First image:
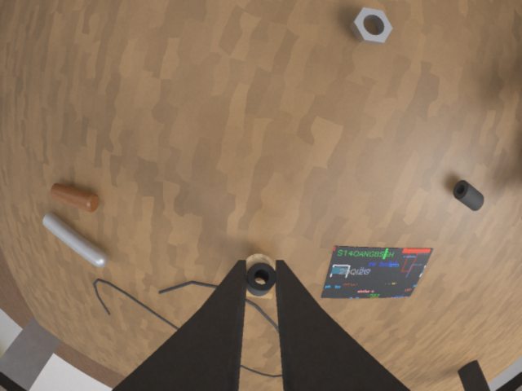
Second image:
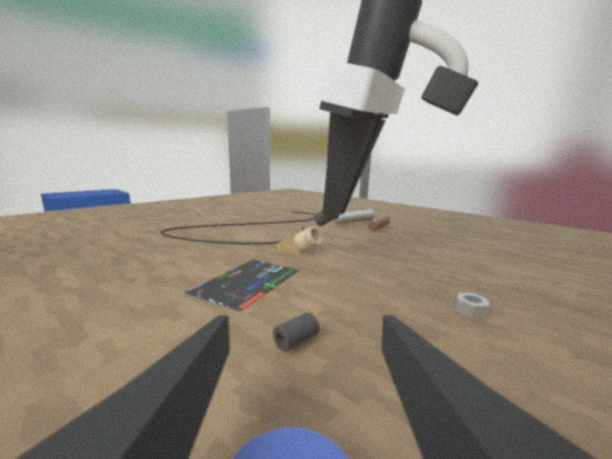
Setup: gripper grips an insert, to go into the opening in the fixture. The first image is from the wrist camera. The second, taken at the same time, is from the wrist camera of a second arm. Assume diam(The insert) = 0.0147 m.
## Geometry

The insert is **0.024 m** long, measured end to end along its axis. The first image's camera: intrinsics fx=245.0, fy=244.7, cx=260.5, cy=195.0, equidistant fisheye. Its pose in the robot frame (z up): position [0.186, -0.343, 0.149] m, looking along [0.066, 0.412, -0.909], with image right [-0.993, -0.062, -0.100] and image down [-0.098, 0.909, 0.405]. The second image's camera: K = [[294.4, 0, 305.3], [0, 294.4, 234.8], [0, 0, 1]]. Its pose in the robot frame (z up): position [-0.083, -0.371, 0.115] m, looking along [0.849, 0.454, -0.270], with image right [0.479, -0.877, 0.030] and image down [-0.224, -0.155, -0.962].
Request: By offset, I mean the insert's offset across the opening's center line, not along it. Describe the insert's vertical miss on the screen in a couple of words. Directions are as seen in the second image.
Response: Too far up
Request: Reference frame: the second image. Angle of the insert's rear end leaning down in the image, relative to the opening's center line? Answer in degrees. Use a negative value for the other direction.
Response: -3
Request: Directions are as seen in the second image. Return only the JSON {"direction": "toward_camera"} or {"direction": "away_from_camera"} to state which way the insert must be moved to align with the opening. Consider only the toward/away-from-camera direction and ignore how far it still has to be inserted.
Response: {"direction": "away_from_camera"}
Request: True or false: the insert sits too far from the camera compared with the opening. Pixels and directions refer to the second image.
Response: False
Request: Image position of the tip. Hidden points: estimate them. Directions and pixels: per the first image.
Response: [258, 284]
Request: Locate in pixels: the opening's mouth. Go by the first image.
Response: [258, 268]
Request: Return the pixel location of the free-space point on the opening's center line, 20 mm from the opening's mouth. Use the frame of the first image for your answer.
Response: [258, 258]
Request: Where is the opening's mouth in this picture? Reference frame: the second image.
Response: [316, 235]
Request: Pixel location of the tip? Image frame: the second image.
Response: [318, 220]
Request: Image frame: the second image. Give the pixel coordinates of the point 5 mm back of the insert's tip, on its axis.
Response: [322, 218]
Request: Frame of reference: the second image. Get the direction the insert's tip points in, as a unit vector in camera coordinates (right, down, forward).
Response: [-0.70, 0.41, 0.59]
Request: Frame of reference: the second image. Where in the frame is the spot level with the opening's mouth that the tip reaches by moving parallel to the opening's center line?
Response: [310, 224]
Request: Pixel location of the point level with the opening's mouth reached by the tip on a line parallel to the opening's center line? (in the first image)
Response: [258, 288]
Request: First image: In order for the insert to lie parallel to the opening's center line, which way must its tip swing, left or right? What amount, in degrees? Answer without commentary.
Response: right, 4°
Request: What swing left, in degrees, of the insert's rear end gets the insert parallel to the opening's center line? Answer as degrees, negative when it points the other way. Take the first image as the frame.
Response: 4
